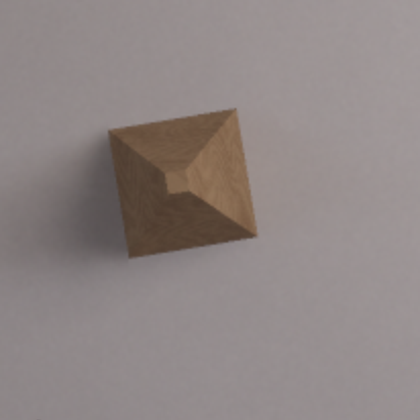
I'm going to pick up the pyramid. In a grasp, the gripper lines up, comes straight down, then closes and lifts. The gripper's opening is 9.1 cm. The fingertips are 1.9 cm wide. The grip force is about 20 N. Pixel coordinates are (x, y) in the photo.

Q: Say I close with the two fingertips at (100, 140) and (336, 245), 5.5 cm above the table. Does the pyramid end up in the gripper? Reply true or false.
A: true
